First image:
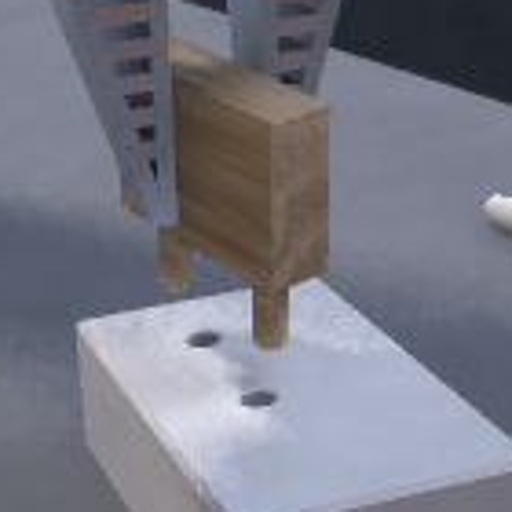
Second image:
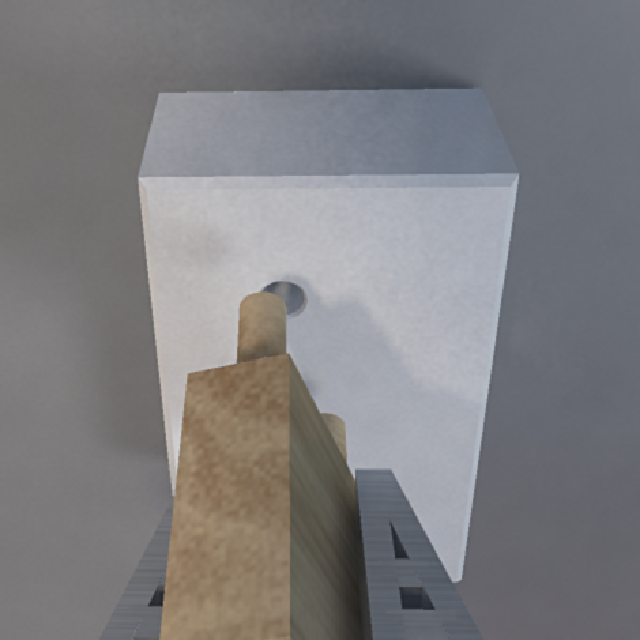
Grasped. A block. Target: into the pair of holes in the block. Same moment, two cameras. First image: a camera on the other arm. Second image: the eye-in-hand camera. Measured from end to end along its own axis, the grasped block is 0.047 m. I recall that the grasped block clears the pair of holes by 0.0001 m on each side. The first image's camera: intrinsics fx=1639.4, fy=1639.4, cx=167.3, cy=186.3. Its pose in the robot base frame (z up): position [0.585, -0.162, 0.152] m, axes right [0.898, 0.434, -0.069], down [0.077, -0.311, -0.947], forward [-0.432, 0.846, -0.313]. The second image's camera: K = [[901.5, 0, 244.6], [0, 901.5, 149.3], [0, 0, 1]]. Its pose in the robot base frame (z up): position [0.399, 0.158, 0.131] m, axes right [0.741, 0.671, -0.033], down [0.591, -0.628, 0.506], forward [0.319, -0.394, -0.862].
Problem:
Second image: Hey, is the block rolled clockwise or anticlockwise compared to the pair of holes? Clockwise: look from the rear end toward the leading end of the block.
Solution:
anticlockwise

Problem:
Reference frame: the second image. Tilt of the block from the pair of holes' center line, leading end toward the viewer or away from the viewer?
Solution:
toward

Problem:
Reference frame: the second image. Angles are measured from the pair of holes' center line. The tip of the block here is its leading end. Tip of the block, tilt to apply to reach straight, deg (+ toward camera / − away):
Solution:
-8.2°

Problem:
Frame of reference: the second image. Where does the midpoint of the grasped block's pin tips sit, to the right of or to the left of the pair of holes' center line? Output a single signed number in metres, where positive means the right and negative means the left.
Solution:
+0.002

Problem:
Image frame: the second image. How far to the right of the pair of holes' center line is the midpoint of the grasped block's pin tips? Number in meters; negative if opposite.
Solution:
+0.002

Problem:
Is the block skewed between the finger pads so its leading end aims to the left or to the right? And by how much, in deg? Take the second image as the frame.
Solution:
right, 0.4°

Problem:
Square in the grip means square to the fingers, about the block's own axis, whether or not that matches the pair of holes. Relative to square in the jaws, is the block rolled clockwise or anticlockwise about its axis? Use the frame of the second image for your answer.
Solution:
anticlockwise

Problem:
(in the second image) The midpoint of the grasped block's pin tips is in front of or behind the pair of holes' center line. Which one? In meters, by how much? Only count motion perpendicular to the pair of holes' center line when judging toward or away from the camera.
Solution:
in front, 0.008 m

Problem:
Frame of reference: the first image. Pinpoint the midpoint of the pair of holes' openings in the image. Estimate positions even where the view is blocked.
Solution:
(229, 367)

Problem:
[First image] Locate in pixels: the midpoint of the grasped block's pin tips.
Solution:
(221, 312)

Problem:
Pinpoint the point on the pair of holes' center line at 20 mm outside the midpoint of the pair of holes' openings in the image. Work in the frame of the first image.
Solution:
(223, 264)

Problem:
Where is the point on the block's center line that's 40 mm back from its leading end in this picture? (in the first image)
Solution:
(217, 114)

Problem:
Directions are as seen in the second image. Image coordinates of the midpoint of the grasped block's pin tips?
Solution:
(295, 367)

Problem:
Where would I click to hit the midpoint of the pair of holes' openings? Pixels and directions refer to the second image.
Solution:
(283, 370)

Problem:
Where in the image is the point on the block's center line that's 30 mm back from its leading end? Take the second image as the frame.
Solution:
(297, 573)

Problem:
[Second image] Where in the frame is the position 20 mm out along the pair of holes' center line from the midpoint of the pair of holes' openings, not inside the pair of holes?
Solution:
(283, 475)

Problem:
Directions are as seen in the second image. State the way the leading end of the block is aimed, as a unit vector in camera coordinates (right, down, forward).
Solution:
[0.03, -0.62, 0.78]

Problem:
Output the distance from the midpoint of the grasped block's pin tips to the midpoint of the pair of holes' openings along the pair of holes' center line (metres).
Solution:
0.007 m

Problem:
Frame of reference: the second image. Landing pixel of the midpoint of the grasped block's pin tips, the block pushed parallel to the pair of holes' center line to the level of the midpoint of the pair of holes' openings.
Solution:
(294, 331)

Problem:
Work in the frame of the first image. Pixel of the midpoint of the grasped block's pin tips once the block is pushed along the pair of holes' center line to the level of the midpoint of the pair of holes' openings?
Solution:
(224, 349)
